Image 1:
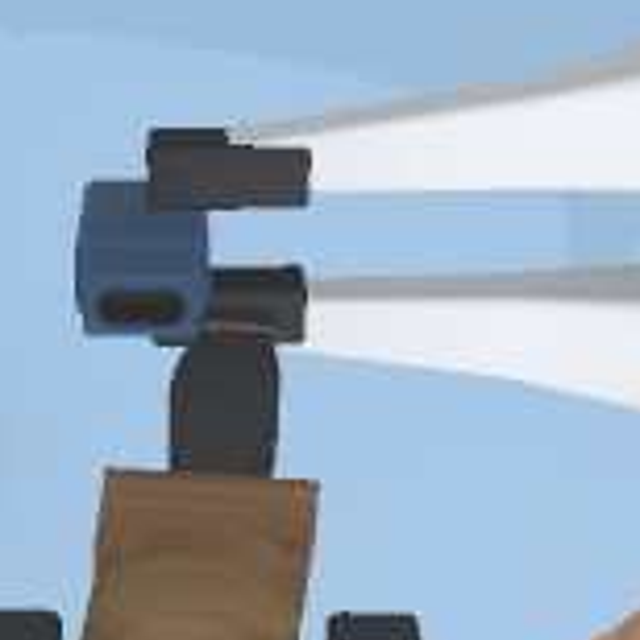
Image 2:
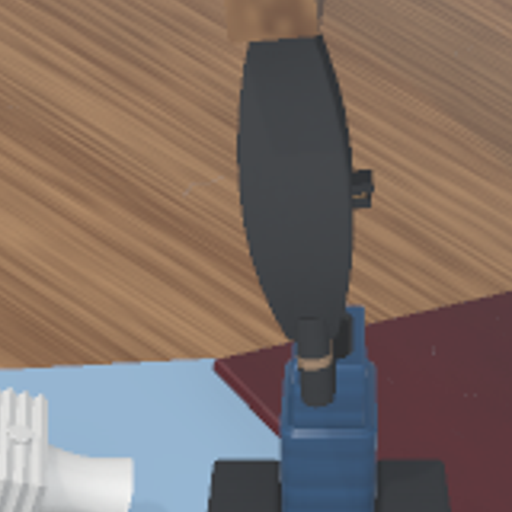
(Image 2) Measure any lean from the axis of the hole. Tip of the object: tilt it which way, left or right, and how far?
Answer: 5° to the left

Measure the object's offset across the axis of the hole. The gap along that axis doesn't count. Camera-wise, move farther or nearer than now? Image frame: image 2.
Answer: Farther

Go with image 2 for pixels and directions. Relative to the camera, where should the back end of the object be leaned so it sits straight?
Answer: Toward the camera

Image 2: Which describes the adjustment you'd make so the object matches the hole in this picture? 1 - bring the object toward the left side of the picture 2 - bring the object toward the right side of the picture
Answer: 2

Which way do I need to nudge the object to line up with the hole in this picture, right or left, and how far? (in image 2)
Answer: Right, 1.1 mm

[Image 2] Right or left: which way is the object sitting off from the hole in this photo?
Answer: left
